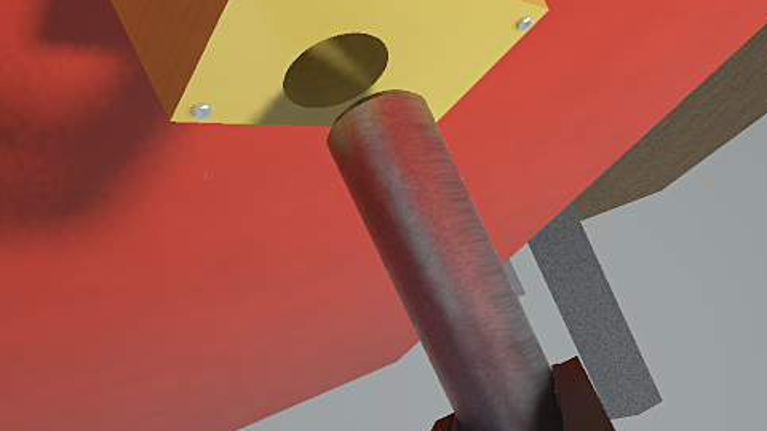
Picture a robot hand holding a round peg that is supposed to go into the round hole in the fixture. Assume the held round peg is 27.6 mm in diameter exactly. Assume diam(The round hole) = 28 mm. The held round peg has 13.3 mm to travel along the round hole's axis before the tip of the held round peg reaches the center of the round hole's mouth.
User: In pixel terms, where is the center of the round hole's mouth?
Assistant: x=337, y=73

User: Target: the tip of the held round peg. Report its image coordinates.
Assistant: x=374, y=119

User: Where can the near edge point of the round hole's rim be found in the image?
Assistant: x=321, y=41

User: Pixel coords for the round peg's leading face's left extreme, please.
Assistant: x=332, y=139

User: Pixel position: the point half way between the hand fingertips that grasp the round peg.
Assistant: x=515, y=405

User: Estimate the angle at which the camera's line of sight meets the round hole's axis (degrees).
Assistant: 60°

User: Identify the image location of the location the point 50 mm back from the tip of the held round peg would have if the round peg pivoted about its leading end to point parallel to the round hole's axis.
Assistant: x=459, y=298

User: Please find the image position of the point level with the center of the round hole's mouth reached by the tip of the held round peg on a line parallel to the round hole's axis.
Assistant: x=351, y=71

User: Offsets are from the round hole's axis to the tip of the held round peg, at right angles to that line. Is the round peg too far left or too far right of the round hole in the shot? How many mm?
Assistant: Right, 3.6 mm

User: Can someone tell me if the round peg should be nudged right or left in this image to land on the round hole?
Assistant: It should be nudged left.

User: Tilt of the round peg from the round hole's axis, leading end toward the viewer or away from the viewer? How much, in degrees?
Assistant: 0°

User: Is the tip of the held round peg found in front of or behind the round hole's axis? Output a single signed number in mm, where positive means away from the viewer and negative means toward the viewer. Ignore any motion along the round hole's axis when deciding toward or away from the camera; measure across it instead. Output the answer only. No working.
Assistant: 1.8

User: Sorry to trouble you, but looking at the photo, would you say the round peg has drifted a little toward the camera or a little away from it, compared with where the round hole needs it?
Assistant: away
